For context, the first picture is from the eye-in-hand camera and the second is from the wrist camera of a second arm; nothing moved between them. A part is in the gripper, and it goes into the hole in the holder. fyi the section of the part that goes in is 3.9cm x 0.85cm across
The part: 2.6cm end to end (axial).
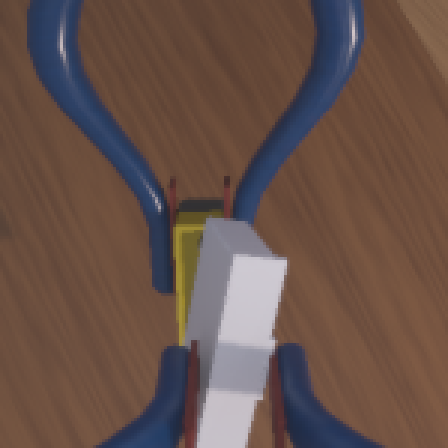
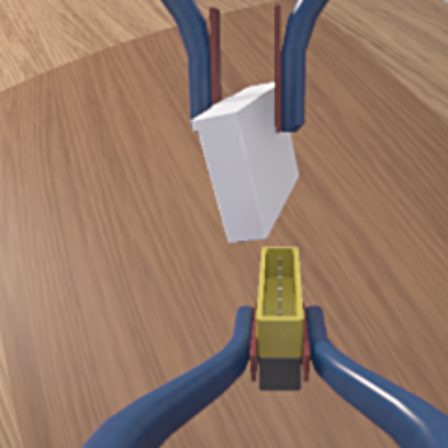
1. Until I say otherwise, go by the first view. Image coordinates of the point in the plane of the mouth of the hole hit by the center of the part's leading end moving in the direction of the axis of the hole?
(212, 268)
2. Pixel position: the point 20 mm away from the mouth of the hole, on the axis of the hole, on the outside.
(199, 346)
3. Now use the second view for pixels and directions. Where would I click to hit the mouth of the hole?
(279, 278)
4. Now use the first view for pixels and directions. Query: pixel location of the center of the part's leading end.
(209, 311)
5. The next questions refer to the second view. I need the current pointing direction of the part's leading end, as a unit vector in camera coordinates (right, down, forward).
[0.20, 0.83, 0.51]
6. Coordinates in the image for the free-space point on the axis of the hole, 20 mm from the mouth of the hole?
(279, 211)
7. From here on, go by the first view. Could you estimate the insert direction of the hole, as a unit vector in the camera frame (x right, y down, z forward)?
[-0.01, -0.42, 0.91]
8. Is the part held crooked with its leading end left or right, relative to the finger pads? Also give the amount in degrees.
left, 12°
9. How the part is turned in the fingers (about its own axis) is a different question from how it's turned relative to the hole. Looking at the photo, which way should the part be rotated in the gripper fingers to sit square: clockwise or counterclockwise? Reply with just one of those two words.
counterclockwise
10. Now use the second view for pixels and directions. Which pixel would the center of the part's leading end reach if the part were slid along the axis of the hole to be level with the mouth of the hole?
(269, 297)
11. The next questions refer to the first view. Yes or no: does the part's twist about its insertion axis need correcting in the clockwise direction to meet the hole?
No
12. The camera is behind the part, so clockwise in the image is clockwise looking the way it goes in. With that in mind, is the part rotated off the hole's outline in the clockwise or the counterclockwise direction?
It's rotated off in the clockwise direction.
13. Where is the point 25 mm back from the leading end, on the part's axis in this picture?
(236, 366)
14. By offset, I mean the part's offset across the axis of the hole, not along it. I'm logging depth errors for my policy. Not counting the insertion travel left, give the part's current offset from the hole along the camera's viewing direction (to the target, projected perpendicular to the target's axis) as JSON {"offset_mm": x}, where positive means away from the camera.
{"offset_mm": -11}
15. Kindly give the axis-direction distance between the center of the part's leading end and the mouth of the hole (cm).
2.5 cm
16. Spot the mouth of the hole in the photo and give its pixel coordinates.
(201, 309)
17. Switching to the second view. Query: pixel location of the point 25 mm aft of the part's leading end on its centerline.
(244, 102)
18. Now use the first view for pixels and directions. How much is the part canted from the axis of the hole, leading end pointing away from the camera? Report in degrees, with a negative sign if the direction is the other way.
2
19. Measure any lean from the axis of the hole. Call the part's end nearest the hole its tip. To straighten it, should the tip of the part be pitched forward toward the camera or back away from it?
The tip should be pitched forward toward the camera.
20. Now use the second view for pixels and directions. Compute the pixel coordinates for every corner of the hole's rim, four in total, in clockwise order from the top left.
(265, 248), (294, 248), (298, 316), (261, 316)
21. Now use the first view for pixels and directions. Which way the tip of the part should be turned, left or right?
It should be turned to the right.
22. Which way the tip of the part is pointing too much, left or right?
It points too much to the left.
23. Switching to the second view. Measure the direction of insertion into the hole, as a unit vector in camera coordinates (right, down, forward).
[0.00, 0.86, 0.51]
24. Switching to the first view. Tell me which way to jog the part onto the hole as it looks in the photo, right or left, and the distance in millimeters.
Left, 2 millimeters
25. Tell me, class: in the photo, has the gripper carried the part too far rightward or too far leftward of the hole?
It has carried it too far rightward.
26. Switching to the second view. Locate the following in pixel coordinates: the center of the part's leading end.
(268, 204)
